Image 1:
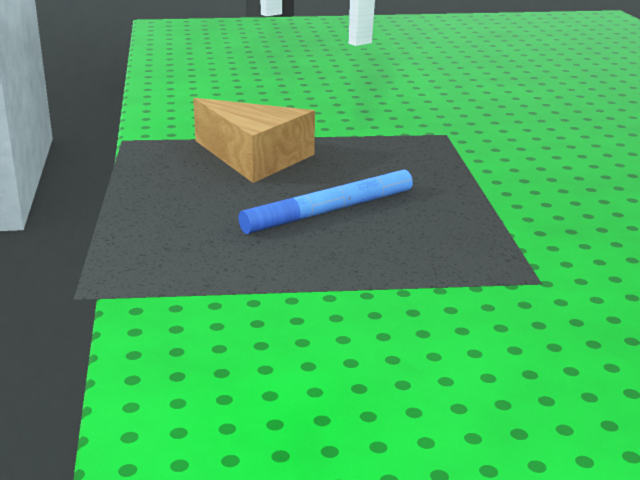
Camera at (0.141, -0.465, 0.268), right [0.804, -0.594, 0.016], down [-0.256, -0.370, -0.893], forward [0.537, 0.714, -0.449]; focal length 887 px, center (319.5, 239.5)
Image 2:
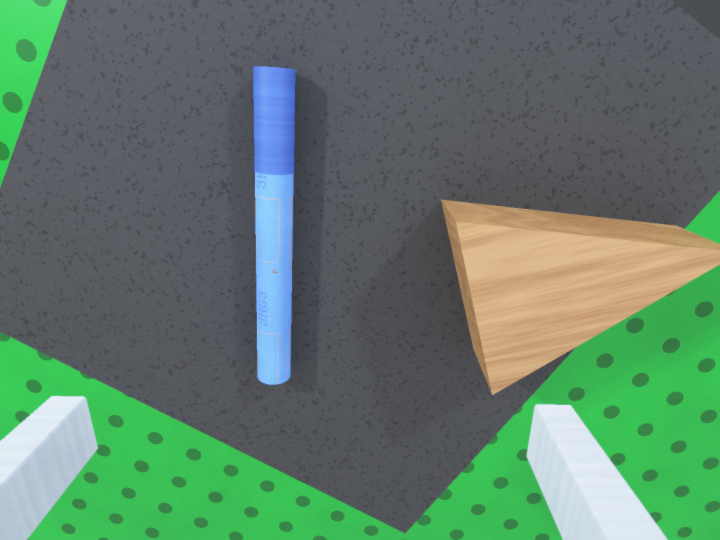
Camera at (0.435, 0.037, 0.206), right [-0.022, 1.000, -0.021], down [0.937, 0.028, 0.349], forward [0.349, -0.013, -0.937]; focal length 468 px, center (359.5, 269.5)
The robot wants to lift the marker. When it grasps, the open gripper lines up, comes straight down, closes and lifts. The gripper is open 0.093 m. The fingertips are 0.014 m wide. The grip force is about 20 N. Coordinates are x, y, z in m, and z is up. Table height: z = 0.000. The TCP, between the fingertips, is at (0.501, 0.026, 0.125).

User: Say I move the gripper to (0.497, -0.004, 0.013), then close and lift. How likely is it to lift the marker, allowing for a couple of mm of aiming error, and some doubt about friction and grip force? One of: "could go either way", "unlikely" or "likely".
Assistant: could go either way
